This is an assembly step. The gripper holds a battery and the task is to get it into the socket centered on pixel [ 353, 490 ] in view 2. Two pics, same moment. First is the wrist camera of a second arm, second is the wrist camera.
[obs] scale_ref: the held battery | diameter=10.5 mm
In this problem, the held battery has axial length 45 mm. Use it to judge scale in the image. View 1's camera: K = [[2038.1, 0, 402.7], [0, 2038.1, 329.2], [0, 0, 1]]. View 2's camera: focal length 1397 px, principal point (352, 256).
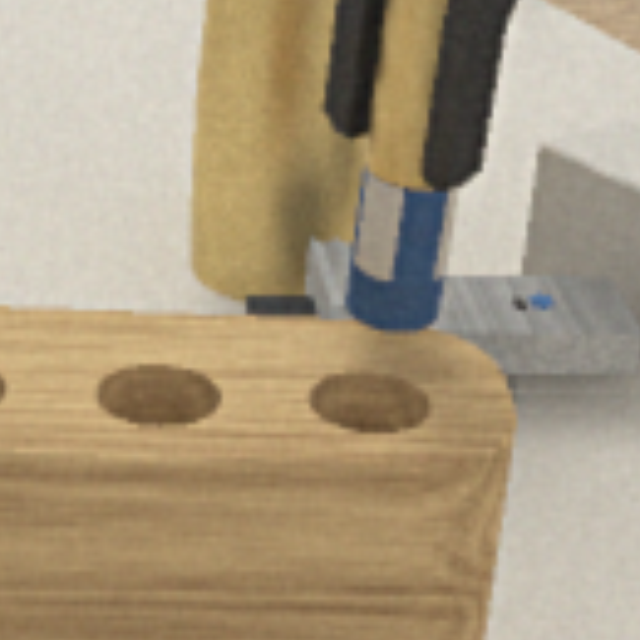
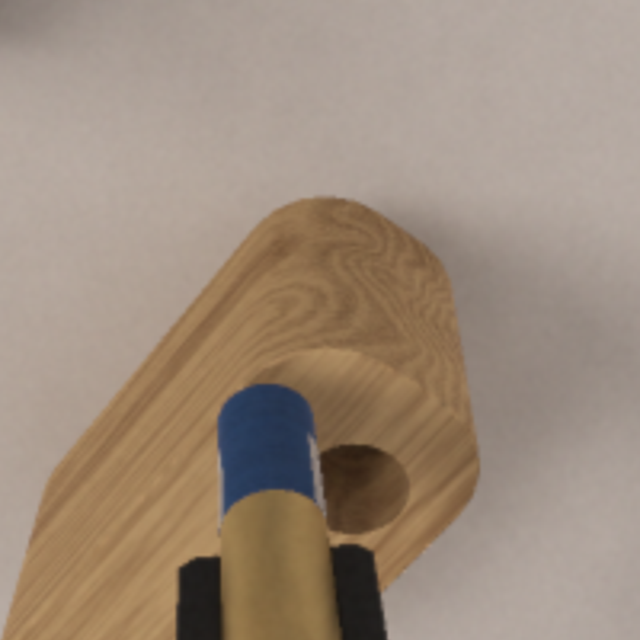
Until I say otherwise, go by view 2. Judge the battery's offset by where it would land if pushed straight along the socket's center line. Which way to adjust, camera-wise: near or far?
Far.

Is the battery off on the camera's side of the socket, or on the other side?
the camera's side

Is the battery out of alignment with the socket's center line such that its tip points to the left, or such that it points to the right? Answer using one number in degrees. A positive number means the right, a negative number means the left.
-5

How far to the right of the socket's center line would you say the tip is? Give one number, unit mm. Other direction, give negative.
-9.9

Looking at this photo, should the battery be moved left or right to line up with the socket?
It should be moved right.

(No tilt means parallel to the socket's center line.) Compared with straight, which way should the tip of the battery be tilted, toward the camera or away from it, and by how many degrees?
Away from the camera, 2°

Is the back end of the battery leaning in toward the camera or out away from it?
away
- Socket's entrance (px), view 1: (369, 402)
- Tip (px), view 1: (391, 310)
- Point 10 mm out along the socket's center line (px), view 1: (378, 317)
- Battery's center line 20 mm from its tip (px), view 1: (416, 149)
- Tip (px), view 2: (265, 420)
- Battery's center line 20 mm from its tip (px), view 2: (274, 545)
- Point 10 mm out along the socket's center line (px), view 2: (355, 547)
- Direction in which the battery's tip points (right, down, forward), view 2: [-0.10, -0.50, 0.86]
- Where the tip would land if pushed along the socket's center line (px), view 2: (266, 404)
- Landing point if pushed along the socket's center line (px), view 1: (388, 335)

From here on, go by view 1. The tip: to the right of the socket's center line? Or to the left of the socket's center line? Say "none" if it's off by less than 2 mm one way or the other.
none

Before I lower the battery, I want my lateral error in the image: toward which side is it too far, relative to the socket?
The right.
